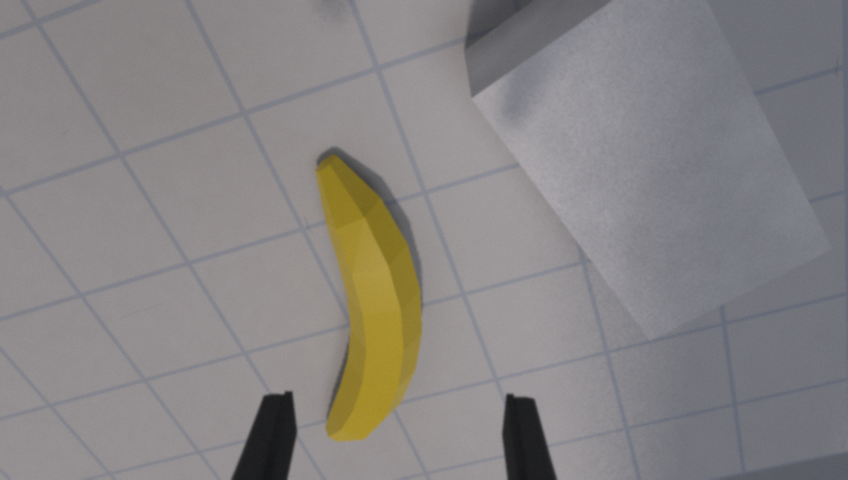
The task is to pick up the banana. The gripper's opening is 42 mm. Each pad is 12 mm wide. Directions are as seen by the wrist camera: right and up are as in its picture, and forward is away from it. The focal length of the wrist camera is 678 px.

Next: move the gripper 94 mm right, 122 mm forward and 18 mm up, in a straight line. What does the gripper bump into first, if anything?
The block

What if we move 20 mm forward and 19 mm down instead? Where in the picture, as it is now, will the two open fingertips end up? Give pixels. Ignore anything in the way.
[311, 469] and [493, 472]

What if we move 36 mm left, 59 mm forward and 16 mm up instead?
[209, 302] and [354, 304]

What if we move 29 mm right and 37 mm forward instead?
[436, 374] and [600, 376]
